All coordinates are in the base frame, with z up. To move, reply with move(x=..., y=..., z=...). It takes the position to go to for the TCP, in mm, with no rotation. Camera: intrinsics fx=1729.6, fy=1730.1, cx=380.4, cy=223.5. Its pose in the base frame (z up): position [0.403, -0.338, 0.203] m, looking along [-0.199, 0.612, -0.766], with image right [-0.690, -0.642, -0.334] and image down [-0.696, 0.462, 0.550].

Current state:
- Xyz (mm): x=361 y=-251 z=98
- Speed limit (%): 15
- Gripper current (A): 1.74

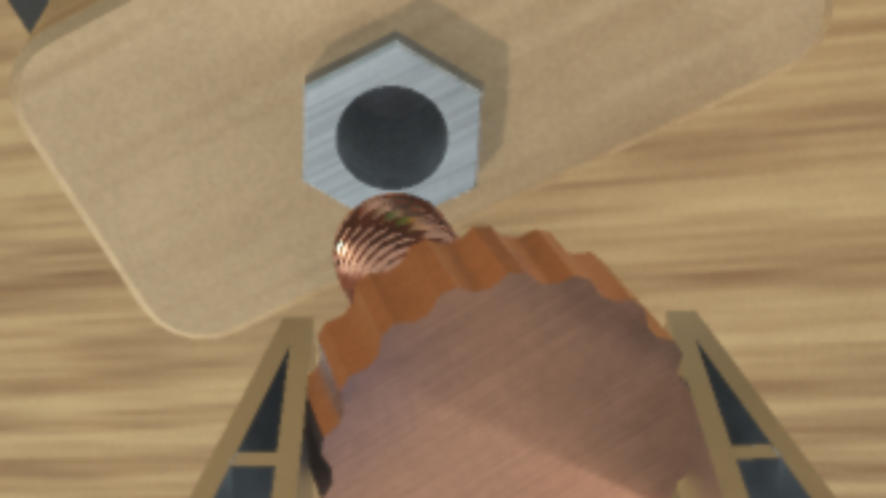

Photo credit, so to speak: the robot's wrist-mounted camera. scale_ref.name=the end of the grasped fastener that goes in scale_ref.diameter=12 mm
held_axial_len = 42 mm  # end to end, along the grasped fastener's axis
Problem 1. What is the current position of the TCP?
x=361 y=-251 z=98

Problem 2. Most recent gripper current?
1.74 A
